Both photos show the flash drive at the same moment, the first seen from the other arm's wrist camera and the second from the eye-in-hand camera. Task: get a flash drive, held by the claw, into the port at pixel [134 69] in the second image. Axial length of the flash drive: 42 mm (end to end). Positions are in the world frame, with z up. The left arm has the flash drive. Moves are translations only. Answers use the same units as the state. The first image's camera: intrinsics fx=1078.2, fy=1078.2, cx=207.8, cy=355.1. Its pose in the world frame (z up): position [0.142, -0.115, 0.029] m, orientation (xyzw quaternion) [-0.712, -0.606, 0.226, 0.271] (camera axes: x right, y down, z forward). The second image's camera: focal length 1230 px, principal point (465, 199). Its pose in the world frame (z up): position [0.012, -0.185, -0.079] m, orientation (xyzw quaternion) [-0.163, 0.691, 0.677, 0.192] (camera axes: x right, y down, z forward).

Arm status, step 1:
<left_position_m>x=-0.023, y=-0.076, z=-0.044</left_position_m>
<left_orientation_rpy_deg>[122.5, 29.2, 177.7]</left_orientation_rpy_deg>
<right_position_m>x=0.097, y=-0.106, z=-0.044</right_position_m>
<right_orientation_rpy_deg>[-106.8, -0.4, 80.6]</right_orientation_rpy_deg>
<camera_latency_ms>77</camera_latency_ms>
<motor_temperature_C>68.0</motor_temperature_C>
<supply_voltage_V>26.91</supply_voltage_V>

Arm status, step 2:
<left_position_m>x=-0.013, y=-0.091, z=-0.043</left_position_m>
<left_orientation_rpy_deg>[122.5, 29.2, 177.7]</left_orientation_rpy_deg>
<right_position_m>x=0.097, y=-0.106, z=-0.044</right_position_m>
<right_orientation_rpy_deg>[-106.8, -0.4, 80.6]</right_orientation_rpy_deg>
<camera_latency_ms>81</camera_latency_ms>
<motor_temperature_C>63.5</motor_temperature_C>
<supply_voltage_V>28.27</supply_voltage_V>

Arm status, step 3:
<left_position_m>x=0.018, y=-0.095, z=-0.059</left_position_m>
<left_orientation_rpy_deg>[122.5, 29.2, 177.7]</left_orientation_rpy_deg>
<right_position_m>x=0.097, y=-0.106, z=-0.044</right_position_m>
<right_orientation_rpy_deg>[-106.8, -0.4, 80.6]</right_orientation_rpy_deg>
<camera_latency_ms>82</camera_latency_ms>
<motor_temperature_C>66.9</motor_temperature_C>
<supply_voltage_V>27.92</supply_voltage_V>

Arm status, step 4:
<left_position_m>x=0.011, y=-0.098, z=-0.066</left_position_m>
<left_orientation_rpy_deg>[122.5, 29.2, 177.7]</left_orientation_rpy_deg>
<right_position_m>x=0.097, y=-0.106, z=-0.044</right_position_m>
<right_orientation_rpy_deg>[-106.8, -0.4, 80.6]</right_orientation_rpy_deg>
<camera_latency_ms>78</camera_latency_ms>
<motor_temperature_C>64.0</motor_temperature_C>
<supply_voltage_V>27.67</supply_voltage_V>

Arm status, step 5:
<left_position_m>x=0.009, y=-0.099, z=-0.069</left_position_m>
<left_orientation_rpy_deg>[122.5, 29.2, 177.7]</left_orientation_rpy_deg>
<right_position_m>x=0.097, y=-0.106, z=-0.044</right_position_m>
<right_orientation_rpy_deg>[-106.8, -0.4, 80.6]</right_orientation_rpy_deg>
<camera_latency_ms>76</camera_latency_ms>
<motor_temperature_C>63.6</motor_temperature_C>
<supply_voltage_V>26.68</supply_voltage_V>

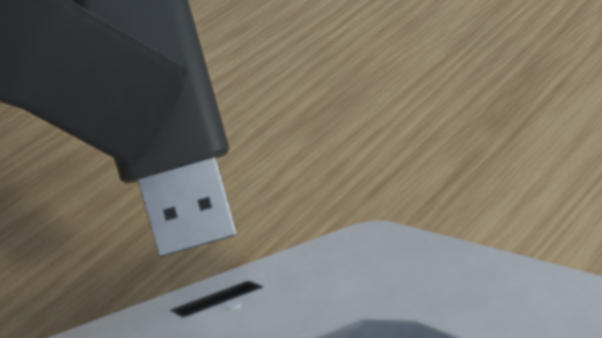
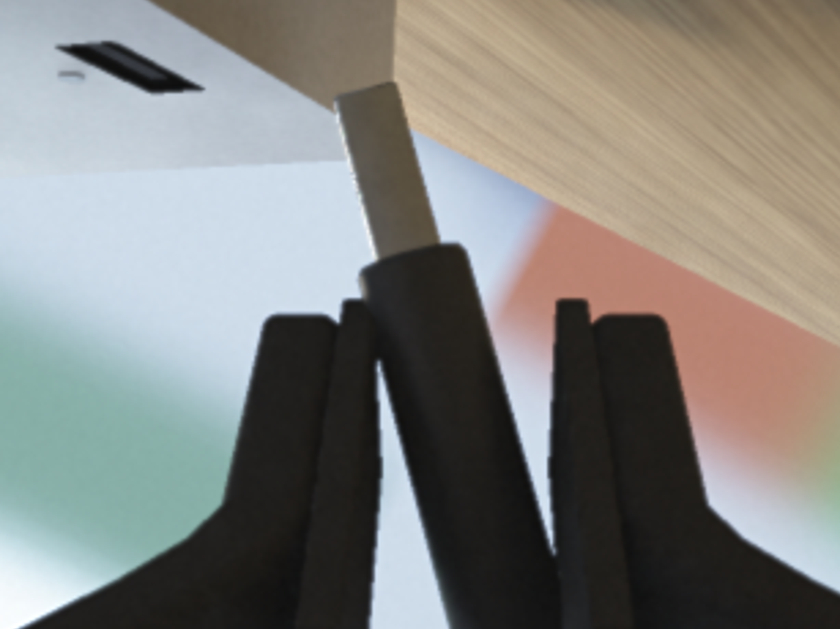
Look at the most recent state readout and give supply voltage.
26.68 V
